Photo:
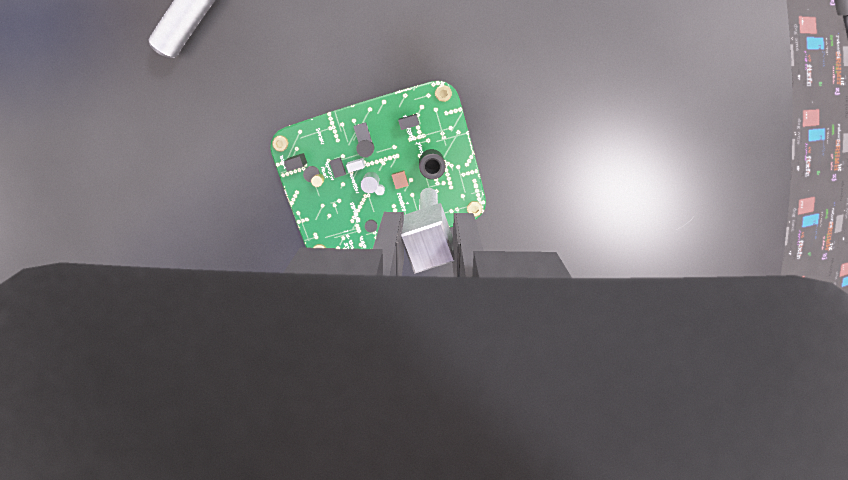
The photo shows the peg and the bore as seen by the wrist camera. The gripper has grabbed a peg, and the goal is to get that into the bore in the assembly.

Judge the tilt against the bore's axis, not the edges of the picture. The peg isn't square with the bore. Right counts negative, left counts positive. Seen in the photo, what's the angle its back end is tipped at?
2°
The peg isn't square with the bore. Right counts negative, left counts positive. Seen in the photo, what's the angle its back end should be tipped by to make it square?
-2°
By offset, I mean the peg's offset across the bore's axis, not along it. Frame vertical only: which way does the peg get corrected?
Toward the top
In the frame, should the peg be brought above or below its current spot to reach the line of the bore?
Above
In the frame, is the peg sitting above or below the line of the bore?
Below
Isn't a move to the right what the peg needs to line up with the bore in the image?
Yes
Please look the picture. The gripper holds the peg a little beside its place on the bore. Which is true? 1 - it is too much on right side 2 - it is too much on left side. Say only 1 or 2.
2
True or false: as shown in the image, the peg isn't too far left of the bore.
False
